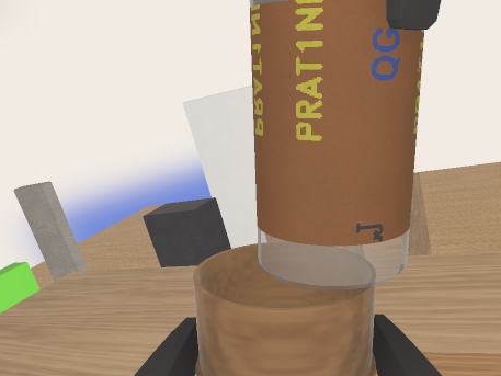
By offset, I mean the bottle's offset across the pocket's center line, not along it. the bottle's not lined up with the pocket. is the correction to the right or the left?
to the left
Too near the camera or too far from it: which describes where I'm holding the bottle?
Too far from it.
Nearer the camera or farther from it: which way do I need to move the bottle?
Nearer the camera.
